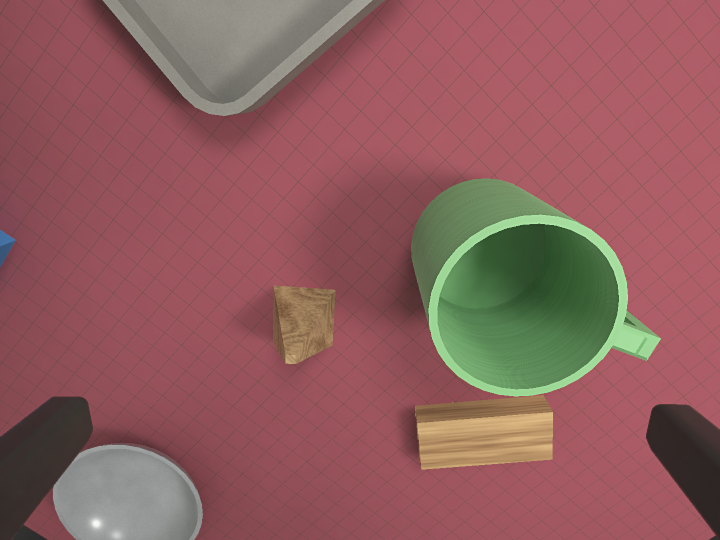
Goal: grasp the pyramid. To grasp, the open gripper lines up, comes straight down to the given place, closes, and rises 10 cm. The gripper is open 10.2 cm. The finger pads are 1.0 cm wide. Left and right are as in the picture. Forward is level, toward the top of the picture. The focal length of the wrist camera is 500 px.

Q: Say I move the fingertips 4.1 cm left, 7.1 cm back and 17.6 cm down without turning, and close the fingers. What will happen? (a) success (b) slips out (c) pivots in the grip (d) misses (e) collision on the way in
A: a
